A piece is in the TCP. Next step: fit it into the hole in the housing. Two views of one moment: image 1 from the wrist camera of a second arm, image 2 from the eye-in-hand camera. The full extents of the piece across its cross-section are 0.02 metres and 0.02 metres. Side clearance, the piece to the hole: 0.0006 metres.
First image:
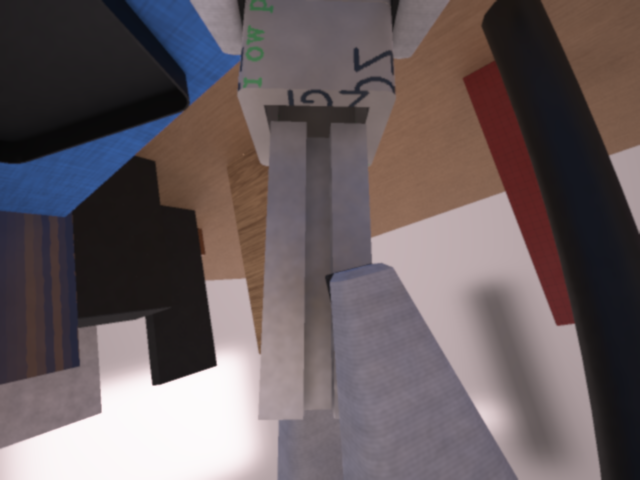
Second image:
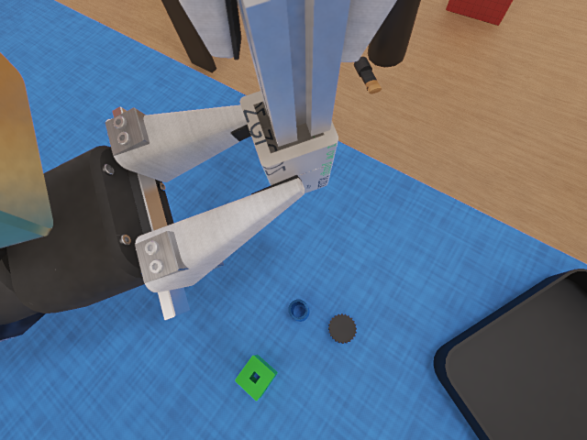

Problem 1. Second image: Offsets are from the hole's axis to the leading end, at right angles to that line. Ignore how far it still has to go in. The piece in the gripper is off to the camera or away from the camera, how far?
Away from the camera, 1.0 mm.
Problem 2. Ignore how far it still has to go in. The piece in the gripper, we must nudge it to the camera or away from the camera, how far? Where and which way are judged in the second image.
To the camera, 1.0 mm.
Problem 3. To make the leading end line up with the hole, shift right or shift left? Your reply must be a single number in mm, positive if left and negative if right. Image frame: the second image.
3.1
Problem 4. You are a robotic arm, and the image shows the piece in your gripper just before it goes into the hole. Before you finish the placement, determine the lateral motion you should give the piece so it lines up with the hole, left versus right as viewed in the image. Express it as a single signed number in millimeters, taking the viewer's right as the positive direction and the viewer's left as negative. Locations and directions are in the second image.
-3.1 mm
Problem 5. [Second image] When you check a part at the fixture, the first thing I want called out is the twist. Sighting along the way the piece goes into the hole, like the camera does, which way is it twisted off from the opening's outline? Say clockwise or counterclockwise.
clockwise
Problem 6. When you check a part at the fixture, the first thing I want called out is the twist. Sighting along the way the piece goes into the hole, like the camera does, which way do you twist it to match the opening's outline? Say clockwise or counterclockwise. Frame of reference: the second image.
counterclockwise
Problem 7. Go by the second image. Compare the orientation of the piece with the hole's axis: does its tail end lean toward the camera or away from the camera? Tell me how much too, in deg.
Away, 1°
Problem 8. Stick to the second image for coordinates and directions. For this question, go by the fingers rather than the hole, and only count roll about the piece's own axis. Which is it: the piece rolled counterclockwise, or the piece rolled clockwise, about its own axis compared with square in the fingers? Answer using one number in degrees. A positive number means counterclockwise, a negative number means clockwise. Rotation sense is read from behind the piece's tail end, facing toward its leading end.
18
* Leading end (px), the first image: (317, 147)
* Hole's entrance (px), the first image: (316, 136)
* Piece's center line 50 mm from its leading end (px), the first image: (316, 370)
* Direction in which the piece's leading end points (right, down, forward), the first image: [0.00, -0.97, 0.24]
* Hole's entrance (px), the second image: (288, 119)
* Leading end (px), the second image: (296, 114)
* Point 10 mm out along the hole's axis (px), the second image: (286, 104)
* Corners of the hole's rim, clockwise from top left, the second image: (253, 104), (305, 86), (324, 134), (270, 153)
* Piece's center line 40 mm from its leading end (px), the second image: (289, 23)
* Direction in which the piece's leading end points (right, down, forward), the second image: [0.05, 0.18, 0.98]
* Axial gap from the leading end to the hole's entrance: 1.1 mm
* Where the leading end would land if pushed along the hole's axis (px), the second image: (296, 116)
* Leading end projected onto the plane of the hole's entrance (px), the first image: (317, 143)
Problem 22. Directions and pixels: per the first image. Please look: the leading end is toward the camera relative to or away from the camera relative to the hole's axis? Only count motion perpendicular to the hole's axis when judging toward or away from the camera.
Away
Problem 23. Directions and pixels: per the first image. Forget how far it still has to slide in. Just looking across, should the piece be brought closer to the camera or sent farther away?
closer
